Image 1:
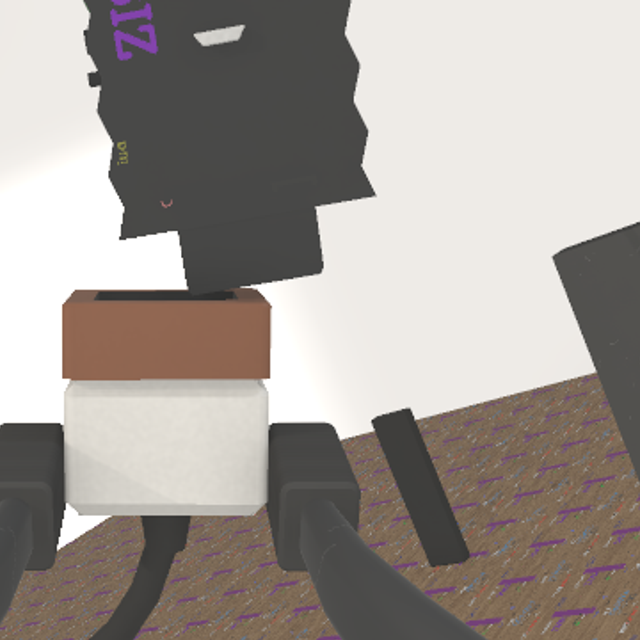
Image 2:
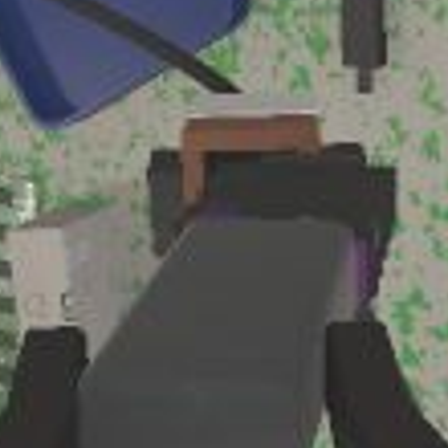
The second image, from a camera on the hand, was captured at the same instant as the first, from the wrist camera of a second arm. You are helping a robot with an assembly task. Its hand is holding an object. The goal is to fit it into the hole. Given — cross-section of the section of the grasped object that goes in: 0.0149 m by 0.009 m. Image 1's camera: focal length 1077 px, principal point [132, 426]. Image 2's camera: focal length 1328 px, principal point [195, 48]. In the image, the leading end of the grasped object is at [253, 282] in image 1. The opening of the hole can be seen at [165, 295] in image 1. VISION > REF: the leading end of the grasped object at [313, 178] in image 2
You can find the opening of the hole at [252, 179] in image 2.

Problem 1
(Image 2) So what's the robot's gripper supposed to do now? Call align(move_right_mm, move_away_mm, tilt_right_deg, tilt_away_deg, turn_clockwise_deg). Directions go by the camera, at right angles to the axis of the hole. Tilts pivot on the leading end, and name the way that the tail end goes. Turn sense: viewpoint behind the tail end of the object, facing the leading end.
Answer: align(-9.8, 1.0, 9, 1, 0)

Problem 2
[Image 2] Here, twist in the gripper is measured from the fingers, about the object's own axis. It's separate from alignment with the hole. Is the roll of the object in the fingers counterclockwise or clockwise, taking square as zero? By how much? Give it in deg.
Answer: counterclockwise, 2°

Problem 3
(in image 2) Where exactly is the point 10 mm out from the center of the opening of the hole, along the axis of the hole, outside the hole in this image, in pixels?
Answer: [250, 201]

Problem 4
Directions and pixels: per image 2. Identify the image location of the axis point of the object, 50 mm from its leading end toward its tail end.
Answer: [251, 304]

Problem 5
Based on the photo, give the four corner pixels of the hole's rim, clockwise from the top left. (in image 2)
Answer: [201, 151], [300, 148], [302, 207], [205, 209]

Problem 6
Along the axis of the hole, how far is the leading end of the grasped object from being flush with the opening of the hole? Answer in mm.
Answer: 1.4 mm

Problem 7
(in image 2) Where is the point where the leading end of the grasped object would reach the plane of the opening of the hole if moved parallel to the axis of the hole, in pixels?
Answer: [313, 175]

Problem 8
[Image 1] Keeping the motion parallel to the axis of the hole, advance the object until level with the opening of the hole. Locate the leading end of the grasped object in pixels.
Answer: [252, 294]
